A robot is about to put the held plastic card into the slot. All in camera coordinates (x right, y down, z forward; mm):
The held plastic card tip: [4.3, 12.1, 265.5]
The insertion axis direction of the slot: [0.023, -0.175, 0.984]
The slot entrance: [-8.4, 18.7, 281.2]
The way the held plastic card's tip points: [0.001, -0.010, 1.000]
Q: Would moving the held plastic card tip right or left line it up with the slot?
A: Left
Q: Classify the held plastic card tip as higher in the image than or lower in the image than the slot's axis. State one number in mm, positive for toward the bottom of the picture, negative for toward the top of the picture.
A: -9
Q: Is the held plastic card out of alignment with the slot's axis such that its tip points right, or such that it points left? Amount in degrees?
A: Left, 1°
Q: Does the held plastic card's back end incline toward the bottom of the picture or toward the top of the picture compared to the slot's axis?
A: Up
